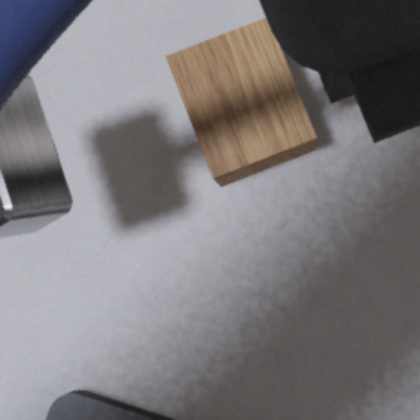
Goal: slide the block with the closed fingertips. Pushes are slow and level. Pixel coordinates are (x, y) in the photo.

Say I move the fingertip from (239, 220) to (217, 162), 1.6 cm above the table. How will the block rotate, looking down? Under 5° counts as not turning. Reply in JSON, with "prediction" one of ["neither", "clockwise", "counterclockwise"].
{"prediction": "clockwise"}
